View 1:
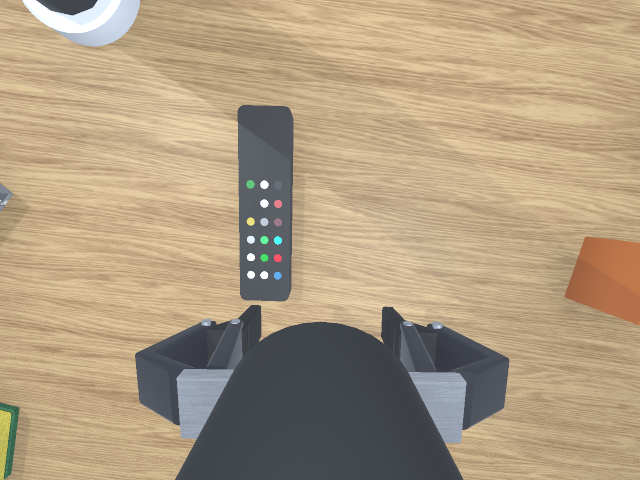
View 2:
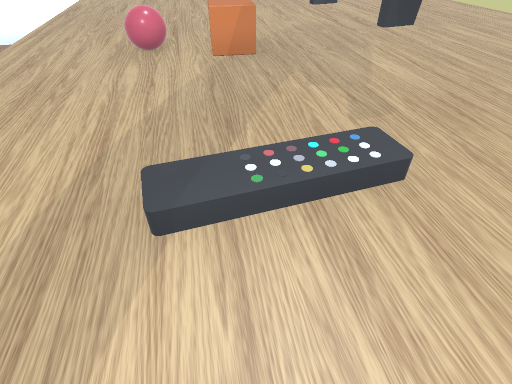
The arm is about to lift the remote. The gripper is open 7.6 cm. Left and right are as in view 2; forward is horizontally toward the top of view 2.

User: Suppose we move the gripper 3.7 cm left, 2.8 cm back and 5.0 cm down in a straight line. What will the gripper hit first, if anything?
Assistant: Nothing
